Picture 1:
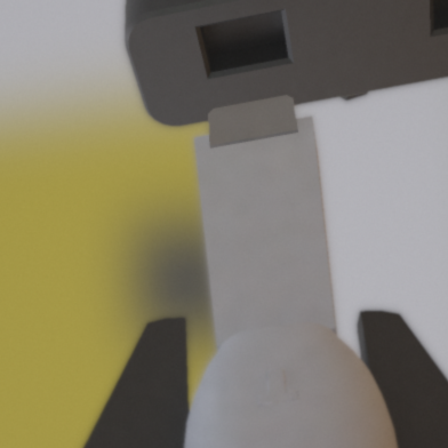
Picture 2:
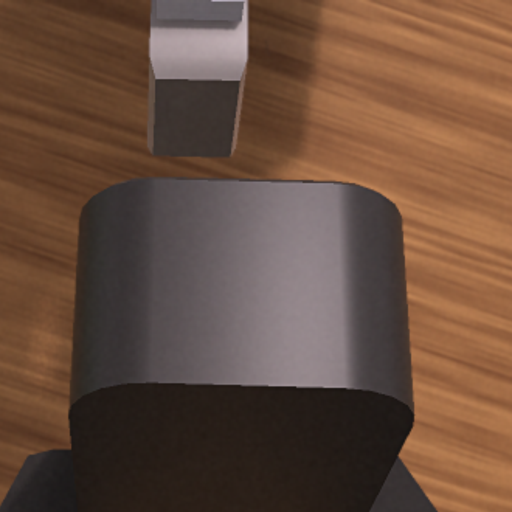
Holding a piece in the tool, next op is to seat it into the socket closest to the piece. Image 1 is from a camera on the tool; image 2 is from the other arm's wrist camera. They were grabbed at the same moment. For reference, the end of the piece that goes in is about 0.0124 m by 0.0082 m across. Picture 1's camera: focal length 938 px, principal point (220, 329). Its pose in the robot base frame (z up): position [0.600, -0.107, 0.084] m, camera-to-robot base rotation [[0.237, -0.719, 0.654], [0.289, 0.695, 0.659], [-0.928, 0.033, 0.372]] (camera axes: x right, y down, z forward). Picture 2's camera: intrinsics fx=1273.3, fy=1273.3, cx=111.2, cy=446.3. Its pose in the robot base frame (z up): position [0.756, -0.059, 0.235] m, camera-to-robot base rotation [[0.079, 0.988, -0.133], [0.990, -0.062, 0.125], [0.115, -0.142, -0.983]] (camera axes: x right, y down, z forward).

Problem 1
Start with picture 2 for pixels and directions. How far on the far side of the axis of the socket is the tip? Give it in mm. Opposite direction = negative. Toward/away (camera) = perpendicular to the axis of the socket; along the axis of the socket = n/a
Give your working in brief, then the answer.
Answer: Picture 2: tip at (194, 119), socket at (191, 309)
Picture 1: tip at (254, 120), socket at (245, 45)
Let g be the gap along the axis, d the offset away from picture 2's camera, and s the offset to the right in picture 2
s ≈ 0.0 mm
In picture 2 it looks 16.4 mm out along the axis: 0.87 g - 0.49 d = 16.4
In picture 1 it looks 0.1 mm across the axis (right is positive): 1.0 d + 0.03 s = 0.1
Solving: g = 18.9 mm, d = 0.1 mm
Answer: 0.1

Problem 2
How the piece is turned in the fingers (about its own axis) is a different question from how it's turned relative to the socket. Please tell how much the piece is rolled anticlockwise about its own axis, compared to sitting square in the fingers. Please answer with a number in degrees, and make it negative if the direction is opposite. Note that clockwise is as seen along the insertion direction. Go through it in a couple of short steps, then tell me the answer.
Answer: Across its tip, its midline runs from (154, 119) to (235, 120)
Square in the fingers, that would run from (154, 123) to (234, 116)
So it's rolled about 11° anticlockwise
Answer: 11

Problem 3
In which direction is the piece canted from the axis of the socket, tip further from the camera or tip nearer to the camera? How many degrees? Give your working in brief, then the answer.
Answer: Tip at (194, 119)
10 mm back along its center line: (195, 29)
If it were straight, that would be at (195, 29)
The difference has a component of 0.0 px further from the camera
At about 7.68 px/mm, that's 0.0 / 7.68 = 0.0 mm
Its back end leans asin(0.0 / 10) = 0° that way
Answer: 0 degrees

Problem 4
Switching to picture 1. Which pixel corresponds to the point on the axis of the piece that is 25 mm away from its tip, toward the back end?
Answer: (267, 243)

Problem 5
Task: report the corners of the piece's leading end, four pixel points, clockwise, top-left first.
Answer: (213, 108), (286, 94), (293, 132), (222, 145)

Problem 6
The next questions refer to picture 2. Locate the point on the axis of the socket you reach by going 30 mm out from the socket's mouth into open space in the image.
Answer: (195, 19)

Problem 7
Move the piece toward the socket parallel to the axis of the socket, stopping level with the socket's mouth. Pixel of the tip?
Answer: (192, 309)

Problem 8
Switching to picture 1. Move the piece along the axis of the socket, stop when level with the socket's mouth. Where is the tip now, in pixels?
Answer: (245, 45)

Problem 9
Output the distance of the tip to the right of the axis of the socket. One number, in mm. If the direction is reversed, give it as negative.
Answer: 0.1
